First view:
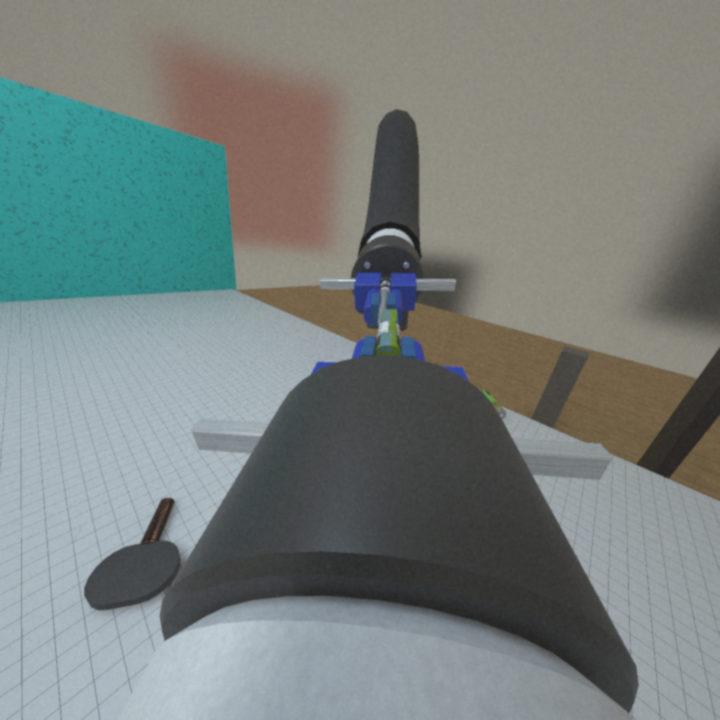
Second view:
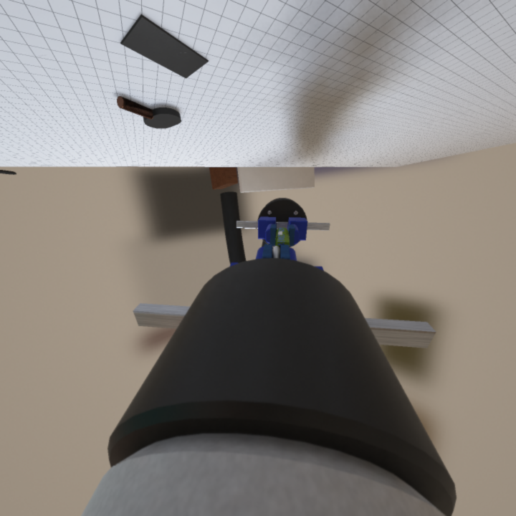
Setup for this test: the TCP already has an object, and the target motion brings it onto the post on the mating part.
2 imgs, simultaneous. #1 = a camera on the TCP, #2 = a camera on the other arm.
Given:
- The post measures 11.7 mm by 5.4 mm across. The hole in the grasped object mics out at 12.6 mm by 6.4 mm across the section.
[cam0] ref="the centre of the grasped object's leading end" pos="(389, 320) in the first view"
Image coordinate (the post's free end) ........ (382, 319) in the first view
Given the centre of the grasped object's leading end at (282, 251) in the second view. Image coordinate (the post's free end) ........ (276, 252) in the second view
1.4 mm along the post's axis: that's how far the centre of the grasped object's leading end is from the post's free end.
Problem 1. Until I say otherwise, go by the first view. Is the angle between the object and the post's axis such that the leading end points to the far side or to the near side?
far side
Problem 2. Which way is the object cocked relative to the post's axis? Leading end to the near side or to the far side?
far side
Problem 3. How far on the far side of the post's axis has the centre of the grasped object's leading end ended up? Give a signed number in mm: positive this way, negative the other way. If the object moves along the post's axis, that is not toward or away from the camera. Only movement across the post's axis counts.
0.1
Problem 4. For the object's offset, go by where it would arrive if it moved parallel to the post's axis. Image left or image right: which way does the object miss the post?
Image right
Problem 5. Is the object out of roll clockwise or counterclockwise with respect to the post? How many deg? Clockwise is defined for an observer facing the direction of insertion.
0°
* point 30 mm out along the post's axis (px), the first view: (379, 341)
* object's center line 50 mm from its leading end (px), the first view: (388, 353)
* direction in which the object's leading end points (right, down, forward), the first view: [0.11, -0.46, 0.88]
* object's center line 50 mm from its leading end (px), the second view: (282, 237)
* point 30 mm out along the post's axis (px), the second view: (276, 239)
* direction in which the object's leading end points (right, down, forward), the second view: [-0.11, 0.33, -0.94]
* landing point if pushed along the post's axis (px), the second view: (282, 252)
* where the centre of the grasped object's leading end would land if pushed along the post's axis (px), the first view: (389, 319)
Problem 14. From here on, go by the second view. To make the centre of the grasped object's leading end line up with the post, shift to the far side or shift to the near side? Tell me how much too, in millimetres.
far side, 0.2 mm
